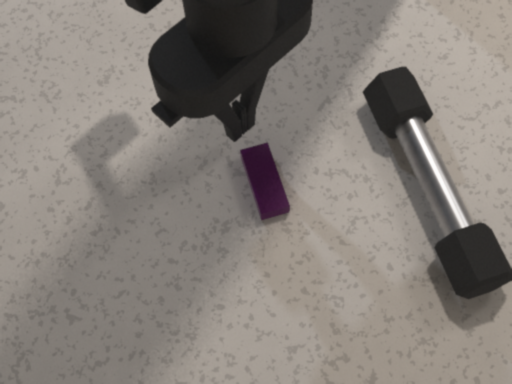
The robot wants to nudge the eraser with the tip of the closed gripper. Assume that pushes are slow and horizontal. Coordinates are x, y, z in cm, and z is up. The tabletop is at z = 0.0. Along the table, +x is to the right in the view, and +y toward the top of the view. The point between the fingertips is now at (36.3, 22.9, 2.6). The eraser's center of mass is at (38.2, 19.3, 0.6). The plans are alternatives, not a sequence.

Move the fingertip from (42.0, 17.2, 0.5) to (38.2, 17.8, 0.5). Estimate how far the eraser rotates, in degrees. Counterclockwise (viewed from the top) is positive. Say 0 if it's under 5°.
-38

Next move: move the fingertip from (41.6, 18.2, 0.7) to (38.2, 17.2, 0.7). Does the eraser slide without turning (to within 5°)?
No

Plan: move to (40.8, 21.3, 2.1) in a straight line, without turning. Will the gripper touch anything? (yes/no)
no

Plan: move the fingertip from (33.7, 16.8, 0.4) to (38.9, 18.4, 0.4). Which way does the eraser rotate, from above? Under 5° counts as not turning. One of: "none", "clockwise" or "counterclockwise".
counterclockwise

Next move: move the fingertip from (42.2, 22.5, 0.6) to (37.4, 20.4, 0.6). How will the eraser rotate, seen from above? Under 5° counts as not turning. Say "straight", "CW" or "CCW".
CCW

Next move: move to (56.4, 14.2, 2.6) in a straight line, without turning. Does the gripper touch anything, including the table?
Yes.

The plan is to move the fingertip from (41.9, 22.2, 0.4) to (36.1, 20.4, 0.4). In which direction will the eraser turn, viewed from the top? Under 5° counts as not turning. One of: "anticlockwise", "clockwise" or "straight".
anticlockwise

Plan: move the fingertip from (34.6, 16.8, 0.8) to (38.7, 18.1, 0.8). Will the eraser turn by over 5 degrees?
Yes.

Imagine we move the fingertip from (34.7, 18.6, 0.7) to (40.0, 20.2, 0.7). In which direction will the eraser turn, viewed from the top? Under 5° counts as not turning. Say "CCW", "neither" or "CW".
CW

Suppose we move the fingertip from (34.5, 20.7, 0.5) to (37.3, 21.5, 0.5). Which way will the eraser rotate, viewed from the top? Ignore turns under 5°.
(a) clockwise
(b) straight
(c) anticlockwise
a
